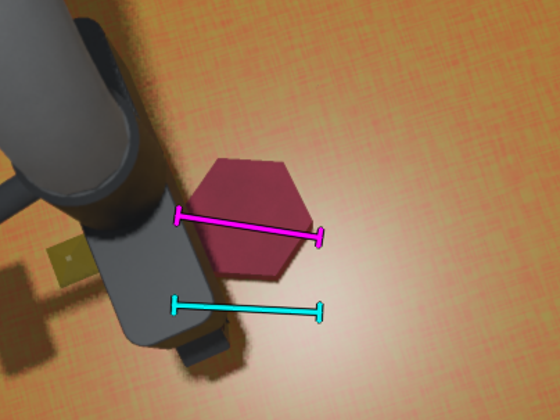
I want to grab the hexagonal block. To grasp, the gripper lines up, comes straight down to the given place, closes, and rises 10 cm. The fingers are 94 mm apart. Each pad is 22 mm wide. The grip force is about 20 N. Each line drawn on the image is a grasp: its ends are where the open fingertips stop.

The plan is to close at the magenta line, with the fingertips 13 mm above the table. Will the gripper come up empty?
No.
